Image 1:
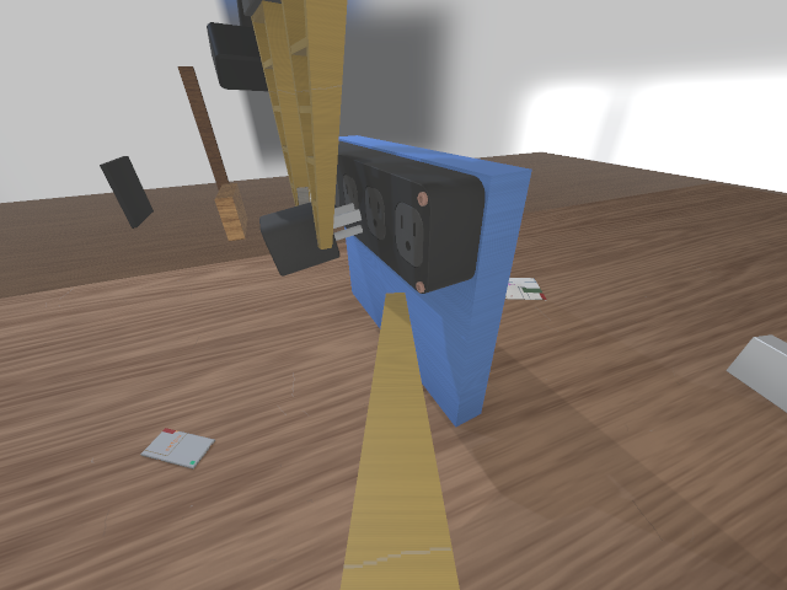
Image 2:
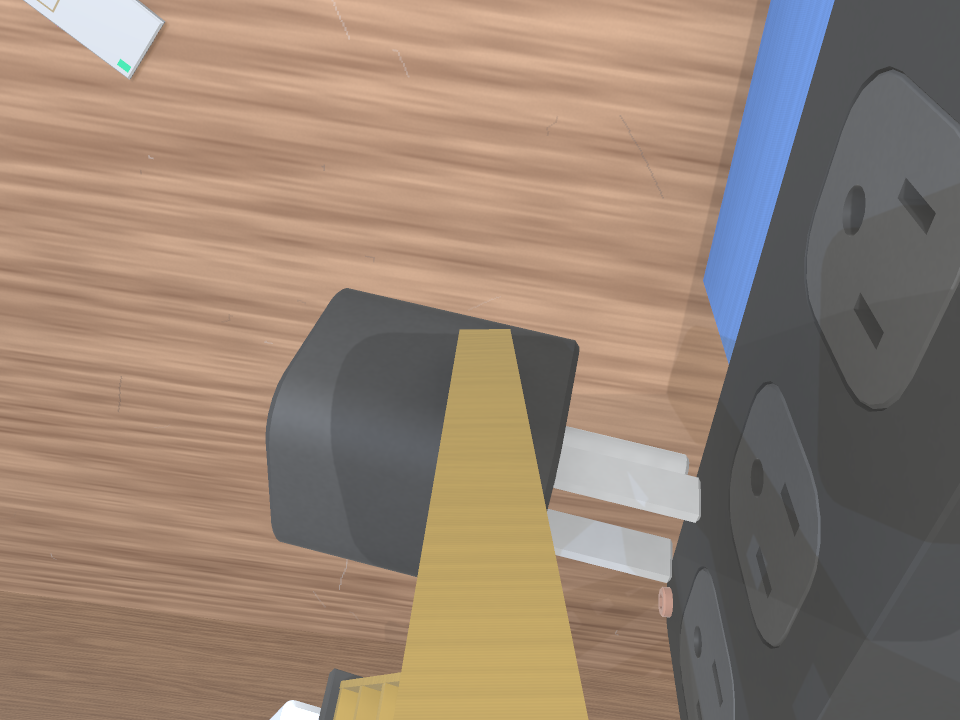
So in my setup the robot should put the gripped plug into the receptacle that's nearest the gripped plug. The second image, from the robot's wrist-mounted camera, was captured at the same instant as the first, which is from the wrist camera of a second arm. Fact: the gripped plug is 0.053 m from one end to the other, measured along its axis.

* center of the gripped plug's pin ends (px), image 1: [359, 219]
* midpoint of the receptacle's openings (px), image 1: [374, 213]
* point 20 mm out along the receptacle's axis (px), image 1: [343, 219]
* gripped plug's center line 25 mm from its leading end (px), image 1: [319, 231]
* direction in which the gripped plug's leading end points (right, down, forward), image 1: [0.92, -0.34, 0.21]
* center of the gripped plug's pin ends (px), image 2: [685, 502]
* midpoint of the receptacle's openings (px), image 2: [766, 510]
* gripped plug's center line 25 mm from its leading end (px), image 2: [505, 459]
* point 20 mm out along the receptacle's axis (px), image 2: [615, 501]
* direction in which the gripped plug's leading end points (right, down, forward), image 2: [0.97, 0.23, -0.08]
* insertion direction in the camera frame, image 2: [1.00, 0.05, -0.03]
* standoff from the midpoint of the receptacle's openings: 10 mm
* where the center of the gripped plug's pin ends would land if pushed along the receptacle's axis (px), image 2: [762, 507]
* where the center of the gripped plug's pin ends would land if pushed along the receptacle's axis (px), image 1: [375, 216]
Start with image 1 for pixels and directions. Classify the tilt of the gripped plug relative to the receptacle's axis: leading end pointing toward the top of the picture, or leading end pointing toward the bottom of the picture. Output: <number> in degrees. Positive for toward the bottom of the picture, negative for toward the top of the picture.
-6
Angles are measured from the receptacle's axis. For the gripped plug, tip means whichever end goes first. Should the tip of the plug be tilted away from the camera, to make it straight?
Yes
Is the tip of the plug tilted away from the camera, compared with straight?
No
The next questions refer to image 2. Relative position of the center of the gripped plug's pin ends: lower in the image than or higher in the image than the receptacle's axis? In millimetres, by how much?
0 mm
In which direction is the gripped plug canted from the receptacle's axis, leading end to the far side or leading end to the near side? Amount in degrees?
1° to the near side
